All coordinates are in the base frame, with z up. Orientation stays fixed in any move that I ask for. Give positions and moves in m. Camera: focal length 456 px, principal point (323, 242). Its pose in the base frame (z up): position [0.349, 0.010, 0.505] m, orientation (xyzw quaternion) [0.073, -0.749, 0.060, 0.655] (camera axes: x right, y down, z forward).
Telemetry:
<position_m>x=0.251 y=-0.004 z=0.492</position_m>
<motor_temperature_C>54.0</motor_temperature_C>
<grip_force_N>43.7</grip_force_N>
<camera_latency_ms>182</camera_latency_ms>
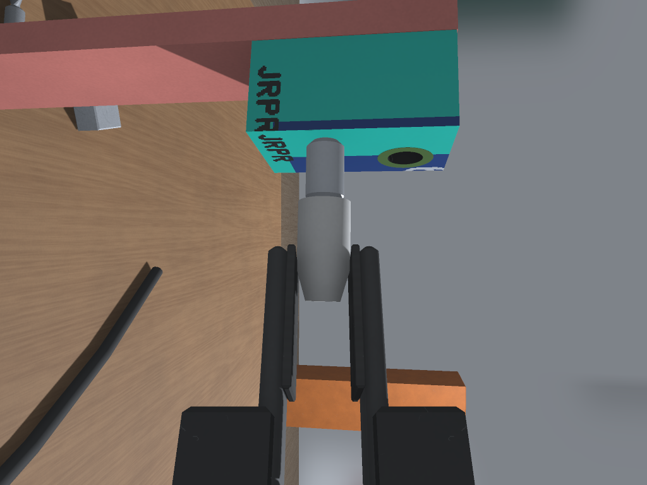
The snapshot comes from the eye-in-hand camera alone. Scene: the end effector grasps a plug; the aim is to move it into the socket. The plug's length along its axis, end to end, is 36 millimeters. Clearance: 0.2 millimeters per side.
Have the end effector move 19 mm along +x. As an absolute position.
x=0.270 y=-0.004 z=0.492
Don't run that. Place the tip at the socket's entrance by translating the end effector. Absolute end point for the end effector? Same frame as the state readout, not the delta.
x=0.234 y=-0.006 z=0.511
